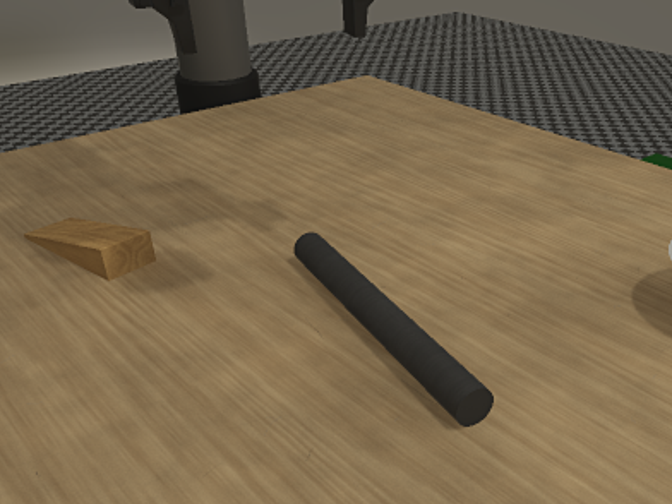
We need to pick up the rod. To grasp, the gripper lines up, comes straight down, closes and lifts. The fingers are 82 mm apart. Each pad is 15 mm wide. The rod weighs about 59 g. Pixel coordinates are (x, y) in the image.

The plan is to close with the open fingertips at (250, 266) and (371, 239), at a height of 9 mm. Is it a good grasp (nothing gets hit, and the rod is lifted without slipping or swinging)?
Yes
